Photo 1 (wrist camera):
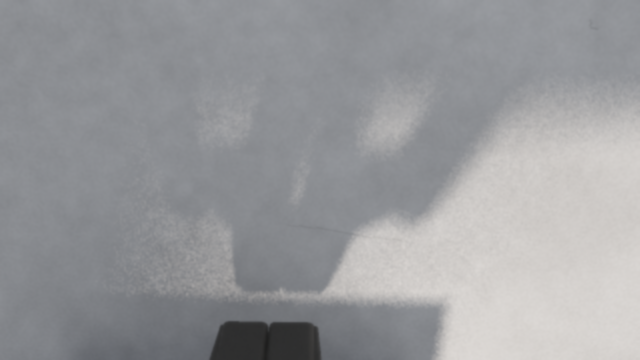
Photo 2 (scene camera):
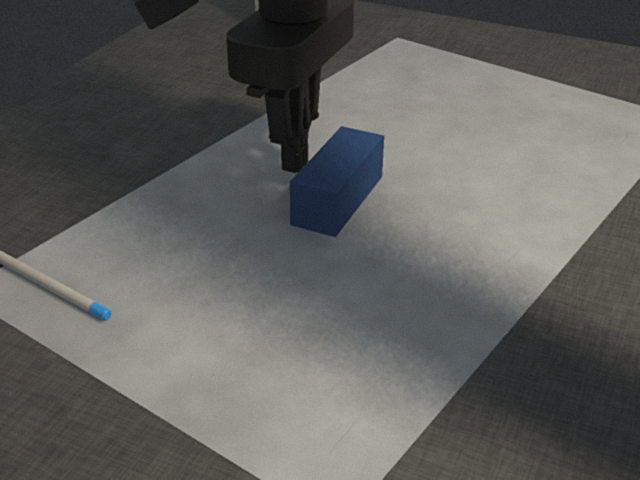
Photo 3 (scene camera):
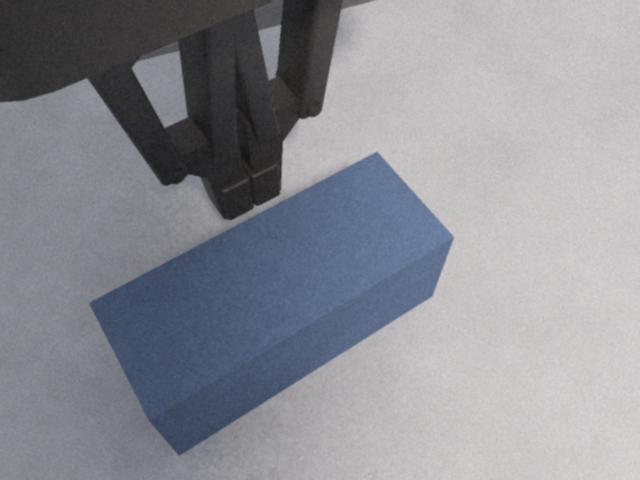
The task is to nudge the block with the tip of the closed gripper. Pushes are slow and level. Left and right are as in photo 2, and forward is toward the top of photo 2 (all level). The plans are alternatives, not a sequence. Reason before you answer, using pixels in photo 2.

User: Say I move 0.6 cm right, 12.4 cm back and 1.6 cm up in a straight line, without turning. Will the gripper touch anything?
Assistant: Path of the gripper's tip: (294, 165) to (300, 243)
Height above the table: 1.4 cm to 3.0 cm
After 3.6 cm, a finger hits the block at (299, 192).
Answer: Yes

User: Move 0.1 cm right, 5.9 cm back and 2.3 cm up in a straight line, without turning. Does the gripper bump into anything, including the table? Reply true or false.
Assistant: Path of the gripper's tip: (294, 165) to (294, 180)
Height above the table: 1.4 cm to 3.7 cm
After 4.0 cm, a finger hits the block at (302, 177).
Answer: true

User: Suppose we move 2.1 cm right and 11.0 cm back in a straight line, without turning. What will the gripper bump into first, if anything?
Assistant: Path of the gripper's tip: (294, 165) to (323, 251)
Height above the table: 1.4 cm to 1.4 cm
After 2.8 cm, a finger hits the block at (305, 191).
Answer: The block

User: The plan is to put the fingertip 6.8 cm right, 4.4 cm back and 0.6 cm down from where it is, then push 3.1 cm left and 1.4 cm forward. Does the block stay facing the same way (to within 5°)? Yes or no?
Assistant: Center of mass: (338, 179)
Path: (388, 203) to (345, 192)
Looking along the push, its line passes 0.1 cm left of the center of mass.
That leaves almost no lever to turn it.
Answer: Yes

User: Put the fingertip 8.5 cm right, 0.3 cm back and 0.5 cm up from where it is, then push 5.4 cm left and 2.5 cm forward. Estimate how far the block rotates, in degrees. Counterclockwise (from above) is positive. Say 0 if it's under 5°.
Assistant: Center of mass: (338, 179)
Path: (408, 162) to (335, 145)
Looking along the push, its line passes 4.3 cm right of the center of mass.
Pushing on the right turns it counterclockwise.
Answer: 42

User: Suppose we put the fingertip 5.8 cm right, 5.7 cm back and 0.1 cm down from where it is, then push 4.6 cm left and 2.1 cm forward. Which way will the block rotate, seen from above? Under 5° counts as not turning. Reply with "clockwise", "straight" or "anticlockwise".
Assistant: Center of mass: (338, 179)
Path: (375, 207) to (309, 191)
Looking along the push, its line passes 1.7 cm left of the center of mass.
Pushing on the left turns it clockwise.
Answer: clockwise

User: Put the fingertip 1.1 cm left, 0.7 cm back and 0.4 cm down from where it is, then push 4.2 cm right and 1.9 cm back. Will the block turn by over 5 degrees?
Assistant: Center of mass: (338, 179)
Path: (280, 174) to (336, 188)
The line of the push goes through the center of mass.
That leaves almost no lever to turn it.
Answer: No
